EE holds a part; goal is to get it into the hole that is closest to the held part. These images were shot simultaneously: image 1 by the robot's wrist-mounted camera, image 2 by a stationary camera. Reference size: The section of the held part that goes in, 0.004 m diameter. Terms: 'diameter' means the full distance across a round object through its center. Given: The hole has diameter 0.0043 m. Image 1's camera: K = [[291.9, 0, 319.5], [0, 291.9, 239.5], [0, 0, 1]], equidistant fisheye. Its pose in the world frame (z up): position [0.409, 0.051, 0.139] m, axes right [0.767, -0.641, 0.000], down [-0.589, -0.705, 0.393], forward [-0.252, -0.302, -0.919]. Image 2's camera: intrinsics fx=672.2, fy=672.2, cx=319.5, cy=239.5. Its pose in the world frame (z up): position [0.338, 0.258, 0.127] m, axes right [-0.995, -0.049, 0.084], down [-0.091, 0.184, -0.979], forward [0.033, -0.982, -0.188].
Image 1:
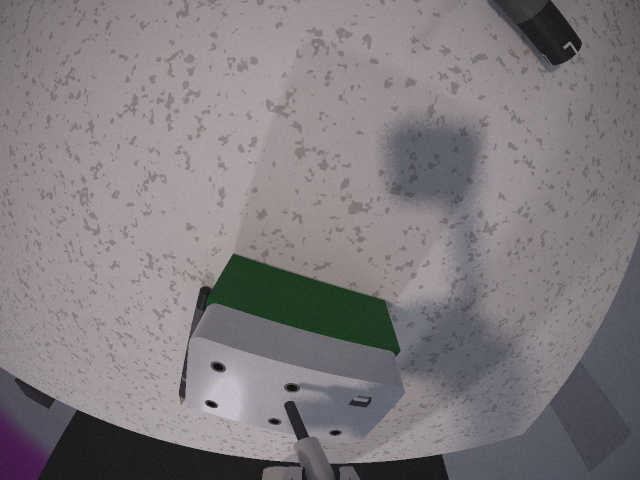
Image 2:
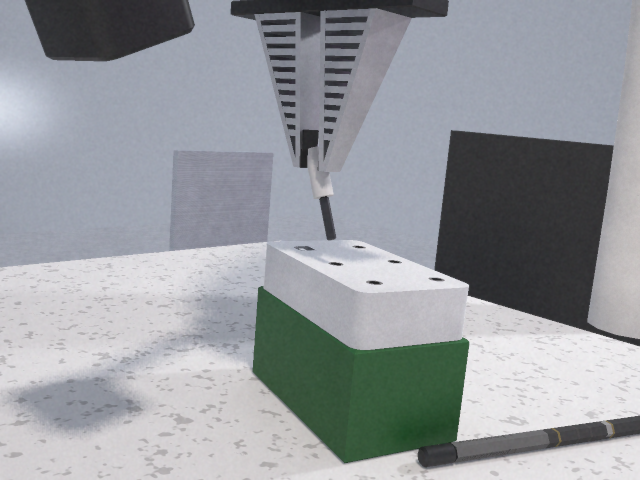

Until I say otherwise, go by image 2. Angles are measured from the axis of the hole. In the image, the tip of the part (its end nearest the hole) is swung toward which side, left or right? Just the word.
right
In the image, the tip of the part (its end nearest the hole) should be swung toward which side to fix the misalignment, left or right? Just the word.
left
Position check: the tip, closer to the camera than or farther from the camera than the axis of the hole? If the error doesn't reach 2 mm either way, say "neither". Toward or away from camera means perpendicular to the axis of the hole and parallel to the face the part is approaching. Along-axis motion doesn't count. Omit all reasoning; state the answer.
closer
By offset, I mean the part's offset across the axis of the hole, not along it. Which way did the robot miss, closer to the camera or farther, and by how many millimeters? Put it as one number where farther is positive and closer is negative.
-3.3 mm
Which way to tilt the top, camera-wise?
Toward the camera.
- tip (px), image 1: (288, 403)
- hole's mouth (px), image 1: (292, 387)
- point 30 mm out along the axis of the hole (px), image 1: (286, 454)
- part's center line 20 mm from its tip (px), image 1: (307, 448)
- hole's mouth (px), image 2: (336, 263)
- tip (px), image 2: (331, 239)
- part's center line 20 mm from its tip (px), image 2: (322, 192)
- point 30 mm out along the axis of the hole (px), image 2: (342, 192)
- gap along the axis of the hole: 10.6 mm
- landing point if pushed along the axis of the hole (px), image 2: (329, 265)
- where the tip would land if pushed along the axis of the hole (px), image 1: (290, 381)
